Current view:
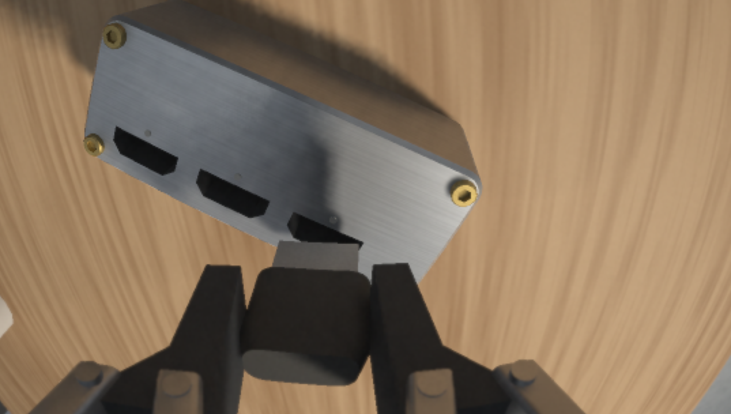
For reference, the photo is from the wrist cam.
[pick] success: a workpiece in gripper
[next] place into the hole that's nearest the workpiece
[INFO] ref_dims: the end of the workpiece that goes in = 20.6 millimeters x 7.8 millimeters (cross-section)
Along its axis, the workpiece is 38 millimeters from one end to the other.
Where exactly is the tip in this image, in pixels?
(318, 253)
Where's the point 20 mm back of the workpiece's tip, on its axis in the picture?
(310, 306)
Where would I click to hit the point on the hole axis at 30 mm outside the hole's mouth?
(301, 315)
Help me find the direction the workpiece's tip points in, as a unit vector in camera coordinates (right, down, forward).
[0.12, -0.34, 0.93]
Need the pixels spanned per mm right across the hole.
3.6
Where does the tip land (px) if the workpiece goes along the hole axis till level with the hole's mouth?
(323, 238)
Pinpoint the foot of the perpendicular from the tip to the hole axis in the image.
(318, 253)
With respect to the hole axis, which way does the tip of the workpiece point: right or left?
left
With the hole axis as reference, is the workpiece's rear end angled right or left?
right
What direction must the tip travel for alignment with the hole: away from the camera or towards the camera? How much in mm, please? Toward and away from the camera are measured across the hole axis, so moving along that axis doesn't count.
0.2 mm towards
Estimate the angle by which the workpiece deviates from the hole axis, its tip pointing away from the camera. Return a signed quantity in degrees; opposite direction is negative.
2
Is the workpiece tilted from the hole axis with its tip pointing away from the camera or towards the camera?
away
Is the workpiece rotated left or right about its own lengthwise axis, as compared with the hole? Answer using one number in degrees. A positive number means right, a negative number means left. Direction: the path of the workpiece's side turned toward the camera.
-23
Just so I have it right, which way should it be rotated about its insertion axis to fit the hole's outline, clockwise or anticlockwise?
Clockwise
